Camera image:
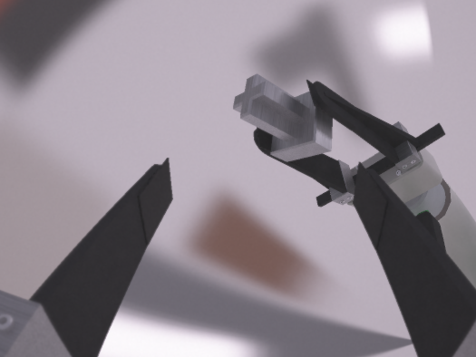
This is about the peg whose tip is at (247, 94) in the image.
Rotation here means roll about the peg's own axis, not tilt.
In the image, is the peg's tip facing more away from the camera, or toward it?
Toward
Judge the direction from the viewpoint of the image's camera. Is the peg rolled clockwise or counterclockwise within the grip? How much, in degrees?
Clockwise, 20.0 degrees
